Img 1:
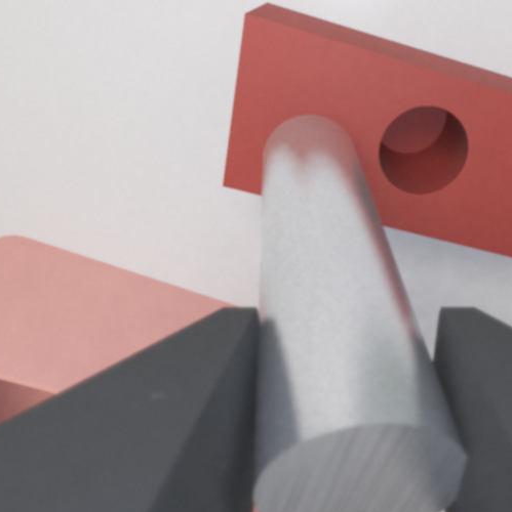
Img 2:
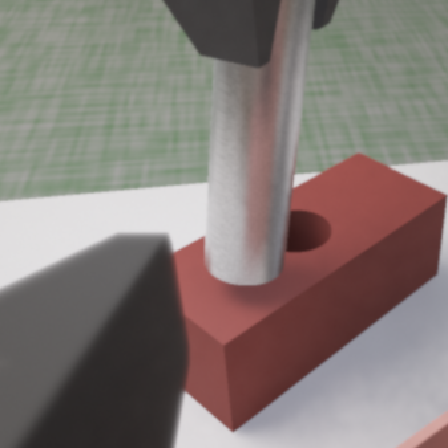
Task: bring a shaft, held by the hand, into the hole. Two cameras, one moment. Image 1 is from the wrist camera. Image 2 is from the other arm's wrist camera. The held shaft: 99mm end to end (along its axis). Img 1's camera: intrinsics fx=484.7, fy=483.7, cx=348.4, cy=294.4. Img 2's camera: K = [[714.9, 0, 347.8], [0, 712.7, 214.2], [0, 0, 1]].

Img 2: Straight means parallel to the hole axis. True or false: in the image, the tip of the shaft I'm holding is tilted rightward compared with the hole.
False
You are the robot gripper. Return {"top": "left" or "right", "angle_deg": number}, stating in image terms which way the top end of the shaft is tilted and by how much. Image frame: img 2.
{"top": "right", "angle_deg": 7}
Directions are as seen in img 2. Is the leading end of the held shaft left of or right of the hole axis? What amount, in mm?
18.2 mm left
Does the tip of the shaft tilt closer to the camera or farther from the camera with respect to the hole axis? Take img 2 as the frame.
closer
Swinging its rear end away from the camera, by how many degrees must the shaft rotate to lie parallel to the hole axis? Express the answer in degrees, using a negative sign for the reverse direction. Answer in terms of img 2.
-4
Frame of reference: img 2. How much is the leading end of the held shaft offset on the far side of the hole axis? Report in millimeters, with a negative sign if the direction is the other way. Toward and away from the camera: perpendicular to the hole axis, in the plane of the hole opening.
-27.0
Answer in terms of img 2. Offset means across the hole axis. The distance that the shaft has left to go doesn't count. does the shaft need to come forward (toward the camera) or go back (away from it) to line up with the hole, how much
back, 27.0 mm
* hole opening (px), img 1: (423, 152)
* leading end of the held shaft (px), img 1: (310, 161)
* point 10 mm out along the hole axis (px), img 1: (428, 164)
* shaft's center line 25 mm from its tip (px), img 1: (316, 203)
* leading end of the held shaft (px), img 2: (244, 261)
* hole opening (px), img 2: (296, 230)
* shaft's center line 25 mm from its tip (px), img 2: (250, 195)
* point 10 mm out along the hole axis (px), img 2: (295, 208)
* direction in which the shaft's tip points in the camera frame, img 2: [-0.14, 0.85, 0.50]
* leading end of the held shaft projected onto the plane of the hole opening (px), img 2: (246, 281)
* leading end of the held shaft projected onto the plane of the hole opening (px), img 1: (311, 152)
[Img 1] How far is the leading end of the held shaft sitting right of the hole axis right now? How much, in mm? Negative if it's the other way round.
-32.3
